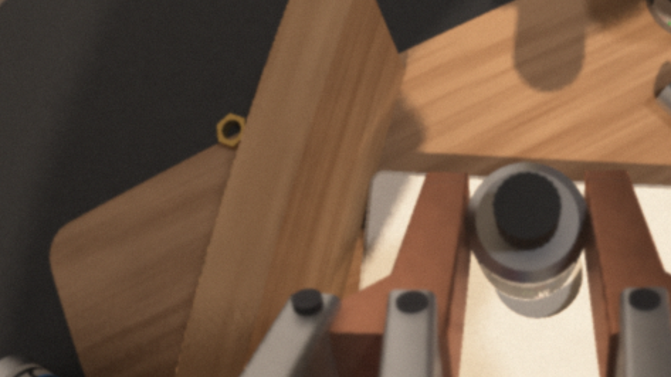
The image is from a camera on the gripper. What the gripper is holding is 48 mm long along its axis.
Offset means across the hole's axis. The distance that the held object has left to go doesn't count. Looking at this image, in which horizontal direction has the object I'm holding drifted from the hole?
To the left.
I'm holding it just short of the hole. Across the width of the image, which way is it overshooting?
To the left.
